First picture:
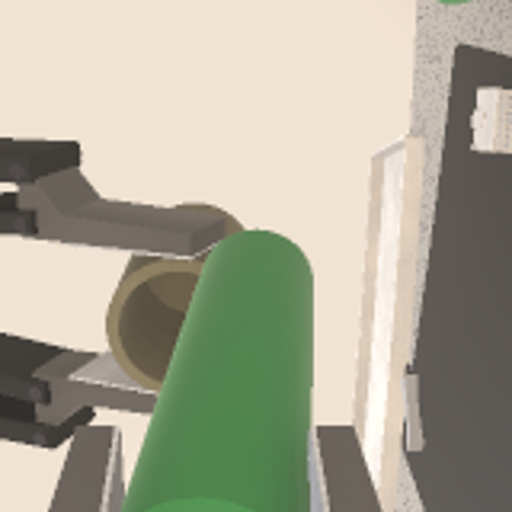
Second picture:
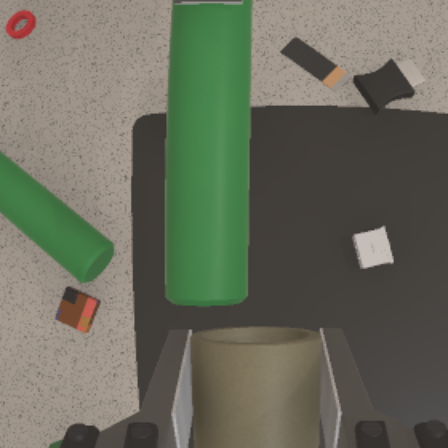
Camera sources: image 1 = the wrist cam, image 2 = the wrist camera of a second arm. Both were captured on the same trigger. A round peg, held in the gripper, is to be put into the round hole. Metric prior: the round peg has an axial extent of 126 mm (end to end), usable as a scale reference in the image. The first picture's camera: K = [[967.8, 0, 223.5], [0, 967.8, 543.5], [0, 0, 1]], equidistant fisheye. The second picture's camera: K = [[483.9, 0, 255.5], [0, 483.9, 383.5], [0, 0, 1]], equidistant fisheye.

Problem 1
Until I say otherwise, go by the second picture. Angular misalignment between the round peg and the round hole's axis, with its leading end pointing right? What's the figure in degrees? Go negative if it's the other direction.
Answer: -1
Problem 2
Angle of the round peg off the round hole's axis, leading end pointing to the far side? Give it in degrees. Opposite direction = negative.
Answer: 3
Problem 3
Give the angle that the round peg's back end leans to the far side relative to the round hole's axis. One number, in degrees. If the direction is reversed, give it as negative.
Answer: -3
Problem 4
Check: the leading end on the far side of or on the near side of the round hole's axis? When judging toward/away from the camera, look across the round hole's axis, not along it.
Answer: Far side
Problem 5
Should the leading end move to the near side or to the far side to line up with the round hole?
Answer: Near side
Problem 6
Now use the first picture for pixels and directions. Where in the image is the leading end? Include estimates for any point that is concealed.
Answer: [257, 280]
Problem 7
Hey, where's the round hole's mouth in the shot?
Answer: [179, 329]
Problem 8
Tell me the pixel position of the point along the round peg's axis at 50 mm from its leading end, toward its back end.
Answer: [243, 361]
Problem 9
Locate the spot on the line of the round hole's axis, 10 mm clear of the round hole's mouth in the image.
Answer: [176, 343]
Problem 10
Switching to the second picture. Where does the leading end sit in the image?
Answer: [206, 301]
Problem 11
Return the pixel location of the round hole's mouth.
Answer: [255, 334]
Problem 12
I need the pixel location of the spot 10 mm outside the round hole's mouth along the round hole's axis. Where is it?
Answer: [255, 300]
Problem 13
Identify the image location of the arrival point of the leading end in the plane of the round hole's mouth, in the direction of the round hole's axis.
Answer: [207, 326]
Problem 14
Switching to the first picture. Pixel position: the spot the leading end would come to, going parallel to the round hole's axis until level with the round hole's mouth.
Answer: [258, 270]
